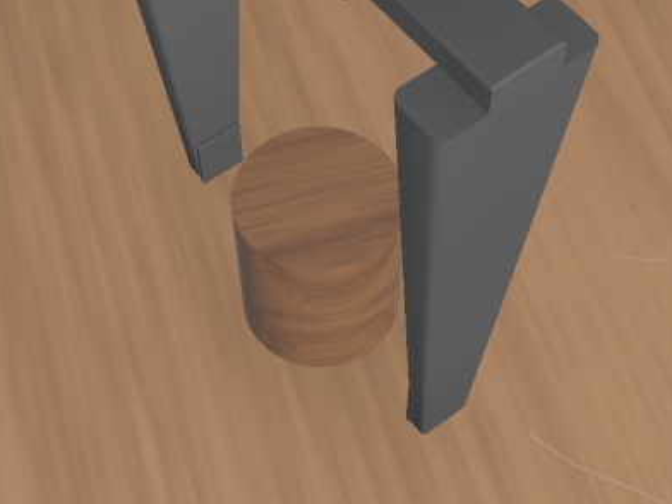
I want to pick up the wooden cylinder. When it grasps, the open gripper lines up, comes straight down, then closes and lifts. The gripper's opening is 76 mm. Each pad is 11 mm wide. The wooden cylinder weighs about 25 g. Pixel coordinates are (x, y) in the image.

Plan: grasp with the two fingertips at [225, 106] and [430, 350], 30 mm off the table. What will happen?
It's held firmly, and lifts cleanly.
